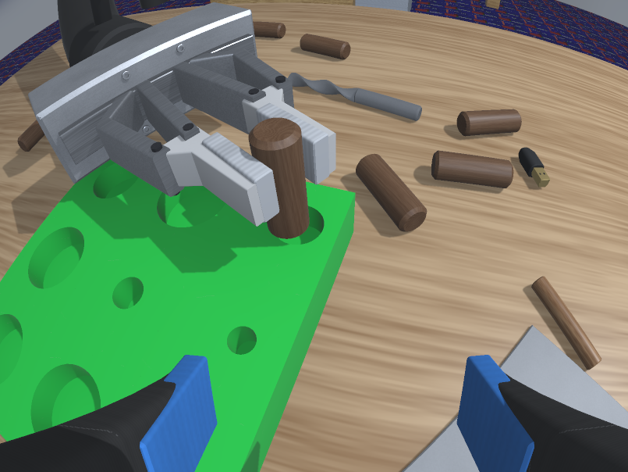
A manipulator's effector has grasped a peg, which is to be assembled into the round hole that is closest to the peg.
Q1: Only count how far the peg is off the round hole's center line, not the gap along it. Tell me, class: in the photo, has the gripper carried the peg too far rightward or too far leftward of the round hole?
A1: It has carried it too far leftward.
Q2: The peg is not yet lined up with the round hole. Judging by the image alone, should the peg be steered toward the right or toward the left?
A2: Toward the right
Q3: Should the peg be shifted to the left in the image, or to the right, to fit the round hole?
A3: It should be shifted to the right.
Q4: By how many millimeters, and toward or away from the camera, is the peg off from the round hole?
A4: 2 mm toward the camera.
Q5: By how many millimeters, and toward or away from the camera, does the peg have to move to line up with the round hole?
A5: 2 mm away from the camera.
